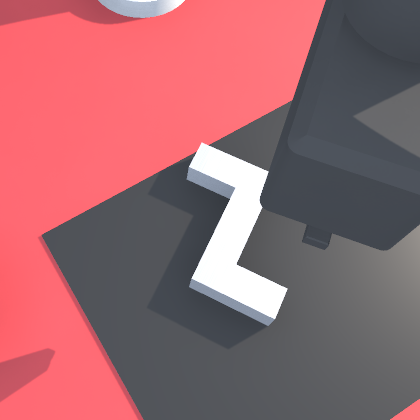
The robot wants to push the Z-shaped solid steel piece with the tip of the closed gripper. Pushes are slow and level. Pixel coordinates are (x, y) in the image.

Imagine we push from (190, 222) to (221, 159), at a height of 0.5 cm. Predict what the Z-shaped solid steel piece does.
It slides, and turns clockwise by about 15° (seen from above).
